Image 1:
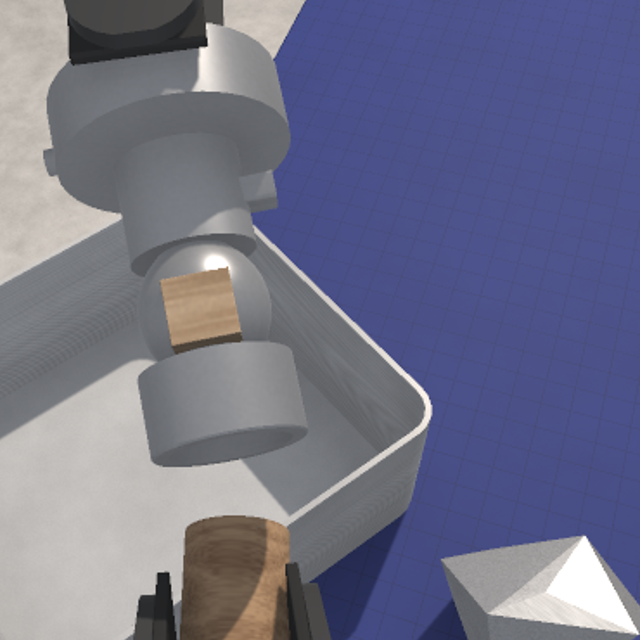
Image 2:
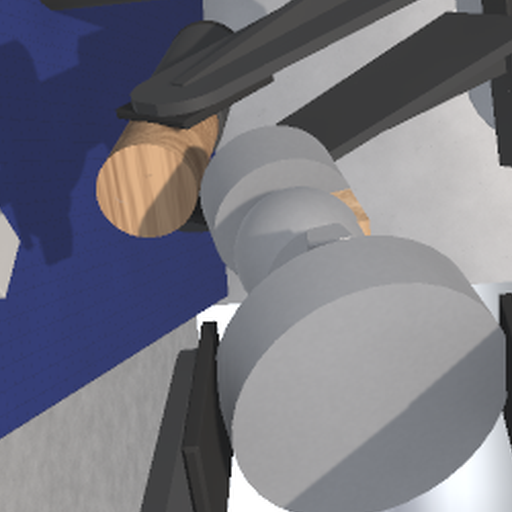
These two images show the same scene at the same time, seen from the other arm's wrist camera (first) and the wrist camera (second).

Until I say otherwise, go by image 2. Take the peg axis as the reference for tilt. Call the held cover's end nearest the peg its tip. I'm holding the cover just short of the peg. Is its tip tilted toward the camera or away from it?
Toward the camera.

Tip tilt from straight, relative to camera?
4.1° toward the camera.

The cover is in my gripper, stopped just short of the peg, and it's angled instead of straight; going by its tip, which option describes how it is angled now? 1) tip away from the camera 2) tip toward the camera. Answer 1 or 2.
2

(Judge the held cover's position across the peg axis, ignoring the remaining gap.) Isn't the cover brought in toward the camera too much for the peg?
Yes

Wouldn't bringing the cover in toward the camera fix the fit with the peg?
No

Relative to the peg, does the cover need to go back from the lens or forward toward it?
Back from the lens, 8.8 mm.

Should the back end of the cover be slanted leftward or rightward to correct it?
It should be slanted leftward.

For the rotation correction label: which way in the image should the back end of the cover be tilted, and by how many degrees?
Left, 18.3°

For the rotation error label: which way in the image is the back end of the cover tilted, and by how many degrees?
Right, 18.3°

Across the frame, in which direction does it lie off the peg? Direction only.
right

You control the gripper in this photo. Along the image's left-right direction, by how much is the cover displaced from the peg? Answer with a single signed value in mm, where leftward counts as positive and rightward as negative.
-18.9 mm
